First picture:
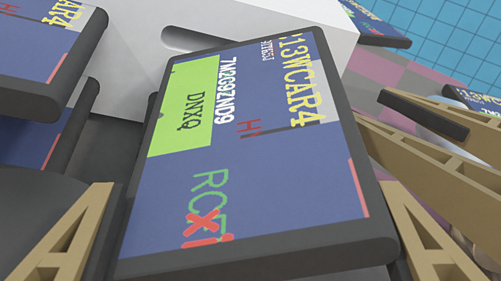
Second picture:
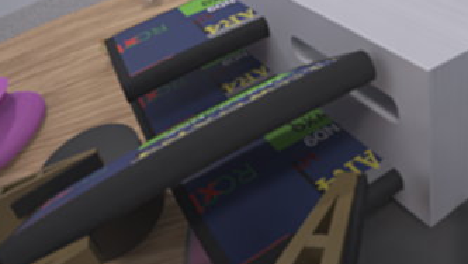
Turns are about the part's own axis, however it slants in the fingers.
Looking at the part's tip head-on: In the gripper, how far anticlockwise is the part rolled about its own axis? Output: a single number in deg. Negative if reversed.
-12.9
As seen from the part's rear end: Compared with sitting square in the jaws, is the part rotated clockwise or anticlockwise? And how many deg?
12.9 deg anticlockwise
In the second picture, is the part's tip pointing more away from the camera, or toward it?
Away
